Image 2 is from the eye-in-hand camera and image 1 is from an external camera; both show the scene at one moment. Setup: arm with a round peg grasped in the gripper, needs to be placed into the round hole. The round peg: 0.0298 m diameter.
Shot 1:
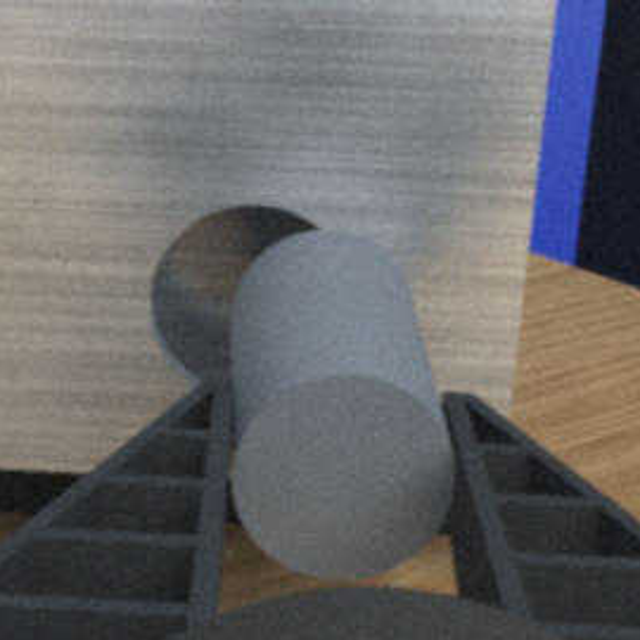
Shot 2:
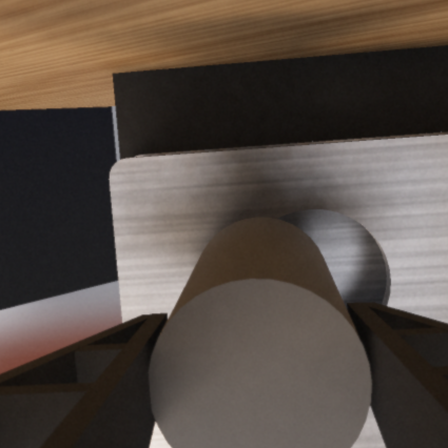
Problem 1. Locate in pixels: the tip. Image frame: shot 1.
(322, 318)

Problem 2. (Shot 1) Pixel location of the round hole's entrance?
(252, 306)

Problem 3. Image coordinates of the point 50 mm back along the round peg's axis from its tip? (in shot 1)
(337, 432)

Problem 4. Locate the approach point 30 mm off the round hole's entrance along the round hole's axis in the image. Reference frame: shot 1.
(248, 369)

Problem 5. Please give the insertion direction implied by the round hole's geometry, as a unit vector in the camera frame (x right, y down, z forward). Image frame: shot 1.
[0.06, -0.43, 0.90]

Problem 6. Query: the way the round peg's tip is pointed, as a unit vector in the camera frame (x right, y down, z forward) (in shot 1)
[0.03, -0.43, 0.90]

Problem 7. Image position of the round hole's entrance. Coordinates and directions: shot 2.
(313, 284)

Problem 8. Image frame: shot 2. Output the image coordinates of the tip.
(261, 283)

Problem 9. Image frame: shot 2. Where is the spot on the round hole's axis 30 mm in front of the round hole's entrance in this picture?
(328, 319)

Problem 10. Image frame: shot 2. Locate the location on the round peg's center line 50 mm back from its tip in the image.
(259, 349)

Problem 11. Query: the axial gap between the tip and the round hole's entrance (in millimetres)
0.6 mm

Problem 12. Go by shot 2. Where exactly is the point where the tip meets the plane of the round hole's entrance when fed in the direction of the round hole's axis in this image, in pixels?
(261, 282)

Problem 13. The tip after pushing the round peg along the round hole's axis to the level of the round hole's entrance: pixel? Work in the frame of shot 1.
(322, 317)

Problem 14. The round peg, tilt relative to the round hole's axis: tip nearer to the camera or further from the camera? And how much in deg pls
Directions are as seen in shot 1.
0°

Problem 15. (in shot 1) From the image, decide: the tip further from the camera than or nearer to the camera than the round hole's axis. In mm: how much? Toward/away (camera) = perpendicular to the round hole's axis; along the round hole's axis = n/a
further, 1.8 mm

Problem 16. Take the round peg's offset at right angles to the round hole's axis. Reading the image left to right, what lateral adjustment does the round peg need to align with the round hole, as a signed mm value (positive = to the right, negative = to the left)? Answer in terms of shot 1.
-11.5 mm

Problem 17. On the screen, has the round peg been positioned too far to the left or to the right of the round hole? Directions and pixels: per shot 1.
It has been positioned too far to the right.

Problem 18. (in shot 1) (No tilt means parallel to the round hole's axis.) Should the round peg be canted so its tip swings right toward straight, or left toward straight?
Right

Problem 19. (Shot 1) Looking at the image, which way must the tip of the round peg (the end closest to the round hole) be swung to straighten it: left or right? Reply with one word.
right
